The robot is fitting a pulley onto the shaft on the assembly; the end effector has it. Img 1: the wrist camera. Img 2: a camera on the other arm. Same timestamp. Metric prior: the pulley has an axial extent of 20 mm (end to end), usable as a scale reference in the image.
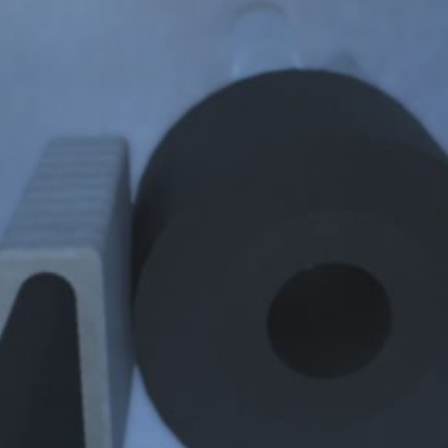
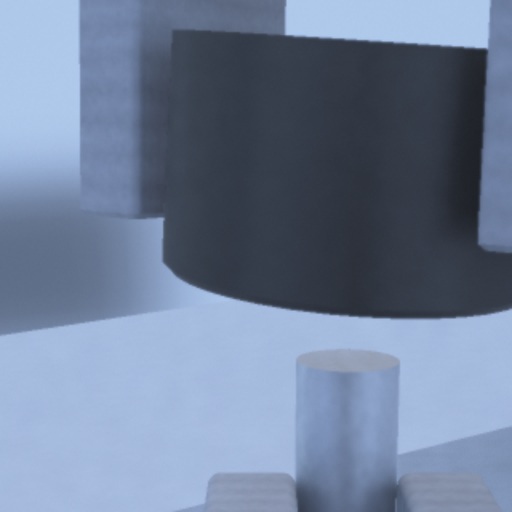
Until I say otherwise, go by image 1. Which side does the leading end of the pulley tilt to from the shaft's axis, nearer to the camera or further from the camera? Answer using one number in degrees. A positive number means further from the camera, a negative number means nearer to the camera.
-0.9
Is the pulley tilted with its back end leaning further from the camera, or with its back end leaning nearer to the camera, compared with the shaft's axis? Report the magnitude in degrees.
Further, 0.9°
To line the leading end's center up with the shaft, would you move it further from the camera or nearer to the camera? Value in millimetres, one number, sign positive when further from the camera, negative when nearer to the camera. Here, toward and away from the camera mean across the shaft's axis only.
-0.2
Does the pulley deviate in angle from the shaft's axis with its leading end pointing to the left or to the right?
Left
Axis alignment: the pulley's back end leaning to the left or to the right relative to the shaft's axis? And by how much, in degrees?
Right, 4.6°
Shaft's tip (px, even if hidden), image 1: [287, 191]
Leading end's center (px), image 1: [292, 222]
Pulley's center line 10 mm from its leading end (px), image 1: [309, 267]
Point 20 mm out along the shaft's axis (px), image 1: [303, 277]
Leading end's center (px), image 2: [347, 275]
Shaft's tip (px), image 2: [347, 360]
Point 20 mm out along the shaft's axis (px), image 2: [351, 133]
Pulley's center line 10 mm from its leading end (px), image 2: [357, 161]
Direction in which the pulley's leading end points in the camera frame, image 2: [-0.06, 0.97, 0.23]
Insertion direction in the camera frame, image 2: [0.00, 0.98, 0.18]
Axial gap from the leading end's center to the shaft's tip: 7.6 mm
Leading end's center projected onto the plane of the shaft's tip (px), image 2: [346, 360]
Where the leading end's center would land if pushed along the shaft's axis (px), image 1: [287, 193]
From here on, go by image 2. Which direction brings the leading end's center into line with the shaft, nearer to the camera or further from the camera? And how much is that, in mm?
Further, 0.1 mm
